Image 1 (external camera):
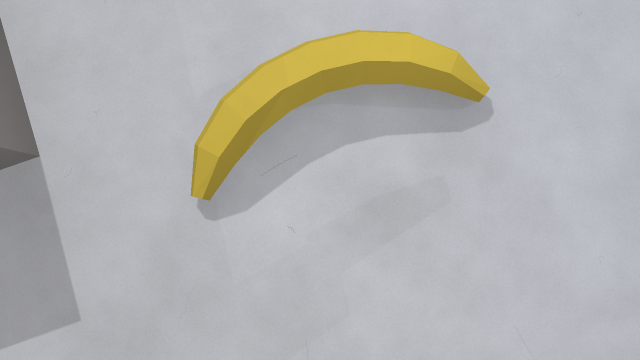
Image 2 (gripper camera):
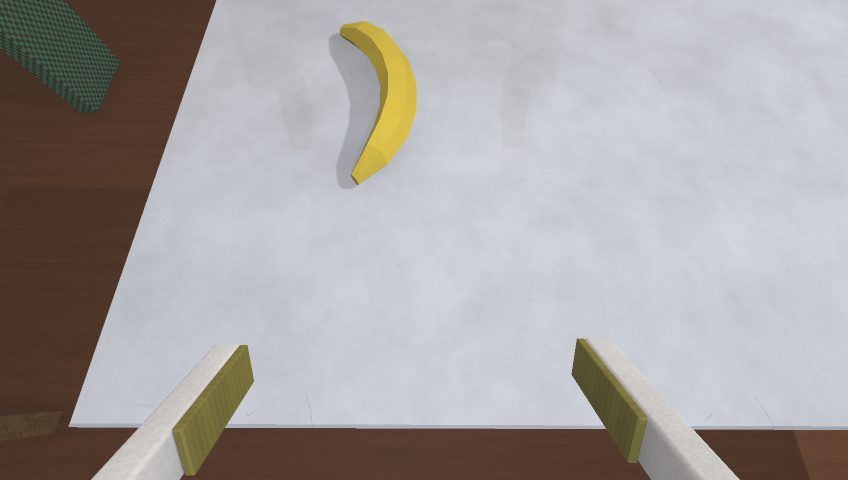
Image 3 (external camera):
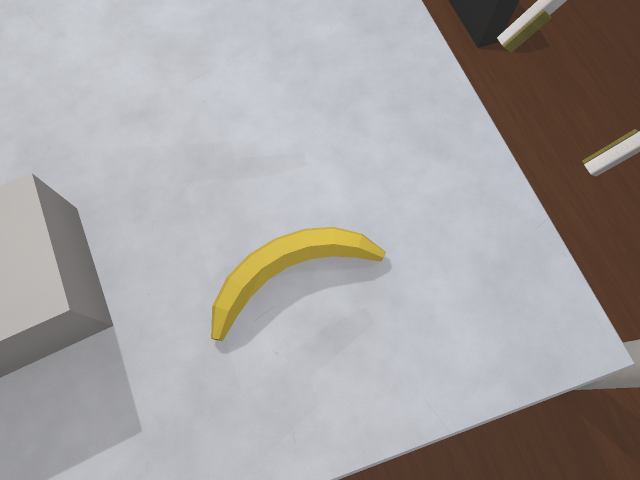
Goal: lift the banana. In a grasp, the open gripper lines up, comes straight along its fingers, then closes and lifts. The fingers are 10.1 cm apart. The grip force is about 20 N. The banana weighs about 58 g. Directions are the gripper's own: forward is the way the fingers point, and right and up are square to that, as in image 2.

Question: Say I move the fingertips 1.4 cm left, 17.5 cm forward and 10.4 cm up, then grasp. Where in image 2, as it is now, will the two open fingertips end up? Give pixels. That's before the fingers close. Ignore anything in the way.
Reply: (319, 76) and (463, 76)

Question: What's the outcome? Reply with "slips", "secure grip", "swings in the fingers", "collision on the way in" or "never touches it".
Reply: never touches it

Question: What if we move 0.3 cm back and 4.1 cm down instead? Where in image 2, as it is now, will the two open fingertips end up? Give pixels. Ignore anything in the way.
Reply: (266, 470) and (562, 461)

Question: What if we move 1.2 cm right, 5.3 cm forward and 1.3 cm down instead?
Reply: (331, 312) and (545, 308)

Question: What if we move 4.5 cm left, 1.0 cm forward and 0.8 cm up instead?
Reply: (124, 325) and (431, 320)

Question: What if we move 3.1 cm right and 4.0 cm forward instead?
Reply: (367, 300) and (603, 297)
